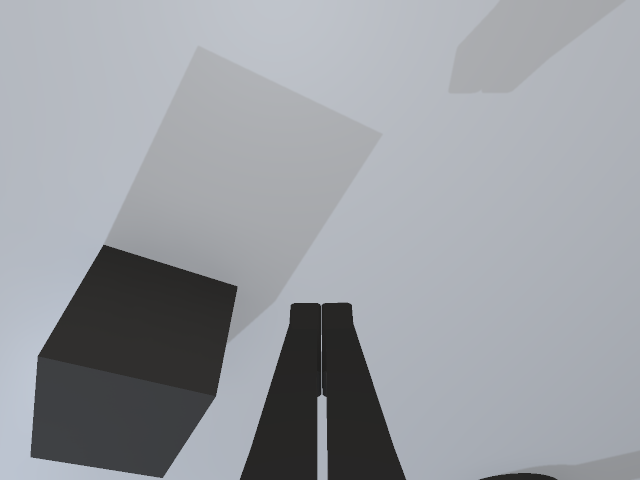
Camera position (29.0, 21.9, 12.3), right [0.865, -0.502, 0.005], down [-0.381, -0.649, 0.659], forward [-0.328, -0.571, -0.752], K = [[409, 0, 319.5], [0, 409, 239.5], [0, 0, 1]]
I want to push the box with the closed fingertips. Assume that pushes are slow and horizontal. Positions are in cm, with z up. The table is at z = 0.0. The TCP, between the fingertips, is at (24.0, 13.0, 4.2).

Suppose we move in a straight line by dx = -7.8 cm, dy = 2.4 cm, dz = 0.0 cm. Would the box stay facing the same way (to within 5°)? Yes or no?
No

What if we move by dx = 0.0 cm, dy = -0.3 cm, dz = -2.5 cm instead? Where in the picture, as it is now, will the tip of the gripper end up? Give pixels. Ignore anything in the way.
(325, 266)

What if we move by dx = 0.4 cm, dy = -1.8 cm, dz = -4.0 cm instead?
(351, 258)

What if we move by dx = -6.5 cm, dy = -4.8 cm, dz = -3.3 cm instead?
(254, 357)
